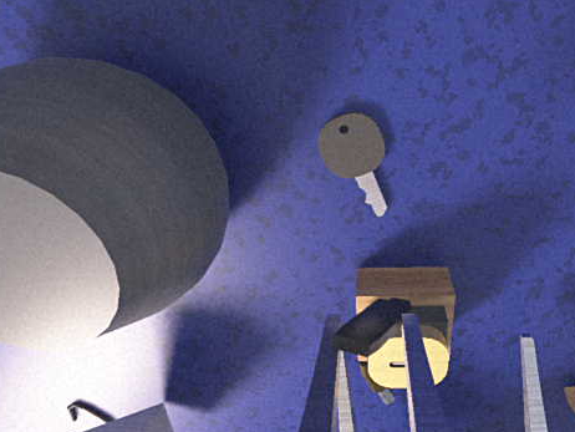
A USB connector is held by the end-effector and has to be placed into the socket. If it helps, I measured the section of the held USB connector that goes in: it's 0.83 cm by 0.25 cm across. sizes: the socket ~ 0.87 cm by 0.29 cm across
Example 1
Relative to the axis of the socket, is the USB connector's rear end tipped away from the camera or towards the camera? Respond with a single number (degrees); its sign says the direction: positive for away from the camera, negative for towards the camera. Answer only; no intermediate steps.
-21
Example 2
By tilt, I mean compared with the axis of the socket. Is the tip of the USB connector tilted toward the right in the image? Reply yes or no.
yes
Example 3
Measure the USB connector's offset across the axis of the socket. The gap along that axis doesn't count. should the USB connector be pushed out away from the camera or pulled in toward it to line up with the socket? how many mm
pushed out away from the camera, 39.6 mm
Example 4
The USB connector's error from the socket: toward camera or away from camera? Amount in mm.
Toward camera, 39.6 mm.
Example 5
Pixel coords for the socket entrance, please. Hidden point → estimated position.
(400, 364)
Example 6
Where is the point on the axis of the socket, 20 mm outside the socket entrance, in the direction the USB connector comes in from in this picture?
(403, 401)
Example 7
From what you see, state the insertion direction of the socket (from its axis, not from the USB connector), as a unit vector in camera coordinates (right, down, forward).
[0.03, -0.50, 0.87]
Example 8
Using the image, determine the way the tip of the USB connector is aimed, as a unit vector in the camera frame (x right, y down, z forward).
[0.44, -0.18, 0.88]
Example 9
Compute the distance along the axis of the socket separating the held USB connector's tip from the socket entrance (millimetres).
6.2
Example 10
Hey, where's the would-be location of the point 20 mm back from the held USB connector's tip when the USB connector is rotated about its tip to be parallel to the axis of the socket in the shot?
(404, 337)
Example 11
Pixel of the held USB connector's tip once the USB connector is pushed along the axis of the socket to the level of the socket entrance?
(399, 292)
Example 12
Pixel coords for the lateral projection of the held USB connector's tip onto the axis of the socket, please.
(400, 375)
